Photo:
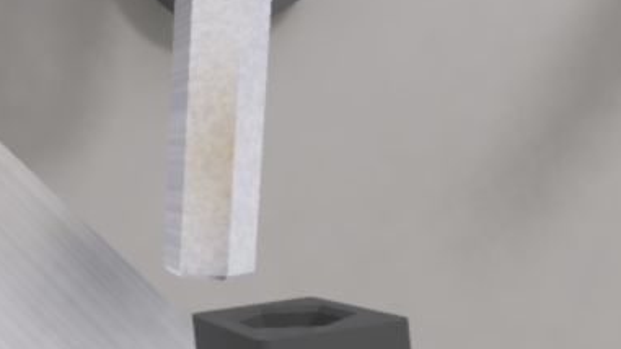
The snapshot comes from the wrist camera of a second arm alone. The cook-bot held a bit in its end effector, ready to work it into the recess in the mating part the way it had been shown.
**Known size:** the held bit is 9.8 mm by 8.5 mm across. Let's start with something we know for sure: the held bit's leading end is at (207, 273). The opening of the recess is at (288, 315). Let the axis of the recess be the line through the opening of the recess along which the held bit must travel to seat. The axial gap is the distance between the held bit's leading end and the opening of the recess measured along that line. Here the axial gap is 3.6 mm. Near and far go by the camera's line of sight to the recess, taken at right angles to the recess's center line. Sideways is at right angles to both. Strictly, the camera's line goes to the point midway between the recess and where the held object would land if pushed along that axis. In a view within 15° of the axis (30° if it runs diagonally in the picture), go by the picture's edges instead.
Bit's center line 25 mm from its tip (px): (219, 46)
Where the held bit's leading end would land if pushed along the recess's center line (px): (210, 304)
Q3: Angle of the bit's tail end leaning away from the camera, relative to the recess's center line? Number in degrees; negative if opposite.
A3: -1
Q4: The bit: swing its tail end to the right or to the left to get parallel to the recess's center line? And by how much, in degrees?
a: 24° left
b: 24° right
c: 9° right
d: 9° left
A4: d
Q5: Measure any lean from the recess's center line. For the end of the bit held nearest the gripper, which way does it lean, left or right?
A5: right
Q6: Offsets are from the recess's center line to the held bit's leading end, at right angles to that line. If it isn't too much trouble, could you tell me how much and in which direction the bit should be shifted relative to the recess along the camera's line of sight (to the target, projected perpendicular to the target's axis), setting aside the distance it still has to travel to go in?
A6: 8.4 mm toward the camera
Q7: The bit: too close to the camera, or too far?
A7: Too far
